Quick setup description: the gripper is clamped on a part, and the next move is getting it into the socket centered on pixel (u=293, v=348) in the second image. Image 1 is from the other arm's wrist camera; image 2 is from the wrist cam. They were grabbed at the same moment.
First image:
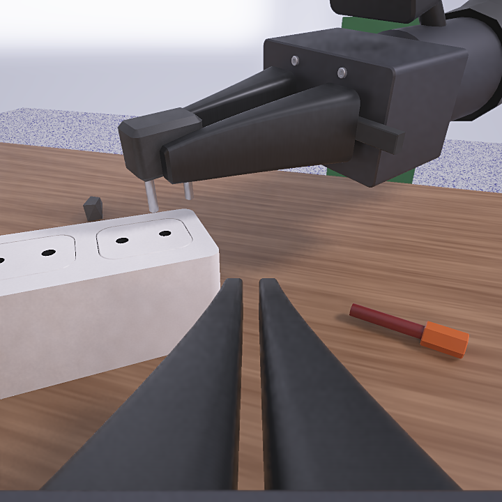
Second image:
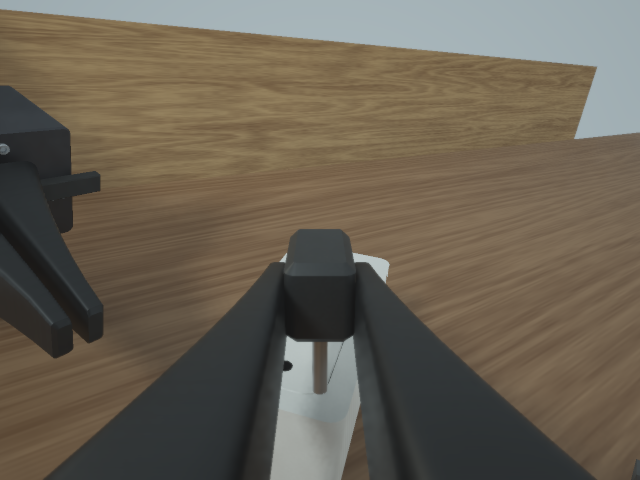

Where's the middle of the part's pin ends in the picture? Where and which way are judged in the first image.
[172, 204]
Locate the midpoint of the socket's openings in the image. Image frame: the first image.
[144, 236]
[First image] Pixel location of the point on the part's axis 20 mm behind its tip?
[166, 165]
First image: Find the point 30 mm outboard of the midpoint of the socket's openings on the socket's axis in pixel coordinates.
[135, 172]
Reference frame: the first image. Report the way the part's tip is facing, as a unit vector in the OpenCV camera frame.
[0.01, 0.80, 0.60]
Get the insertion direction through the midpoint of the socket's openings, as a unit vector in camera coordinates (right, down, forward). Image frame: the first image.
[-0.01, 0.87, 0.49]
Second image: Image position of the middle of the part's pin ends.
[319, 370]
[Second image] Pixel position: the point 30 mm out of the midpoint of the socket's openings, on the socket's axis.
[299, 275]
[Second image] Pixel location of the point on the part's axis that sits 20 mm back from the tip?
[319, 313]
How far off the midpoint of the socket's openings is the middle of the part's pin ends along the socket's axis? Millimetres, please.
7.9 mm
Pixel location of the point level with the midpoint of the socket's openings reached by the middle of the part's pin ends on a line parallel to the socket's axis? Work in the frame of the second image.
[317, 390]
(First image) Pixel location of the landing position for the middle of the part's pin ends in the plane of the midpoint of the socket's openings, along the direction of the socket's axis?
[173, 219]
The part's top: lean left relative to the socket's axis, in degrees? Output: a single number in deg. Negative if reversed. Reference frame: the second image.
+5
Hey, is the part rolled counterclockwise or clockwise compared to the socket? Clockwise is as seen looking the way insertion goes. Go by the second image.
Counterclockwise
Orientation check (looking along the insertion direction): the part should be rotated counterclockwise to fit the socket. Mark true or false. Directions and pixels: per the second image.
False
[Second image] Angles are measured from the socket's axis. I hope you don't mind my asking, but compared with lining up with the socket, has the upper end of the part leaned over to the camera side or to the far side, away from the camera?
Far side
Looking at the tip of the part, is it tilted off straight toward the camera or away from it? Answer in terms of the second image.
Toward
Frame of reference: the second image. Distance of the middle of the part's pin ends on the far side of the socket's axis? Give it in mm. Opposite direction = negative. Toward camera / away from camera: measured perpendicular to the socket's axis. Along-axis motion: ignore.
-19.2
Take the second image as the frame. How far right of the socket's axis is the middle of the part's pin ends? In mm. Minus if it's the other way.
+9.4
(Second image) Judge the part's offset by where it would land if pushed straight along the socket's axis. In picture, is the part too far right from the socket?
Yes
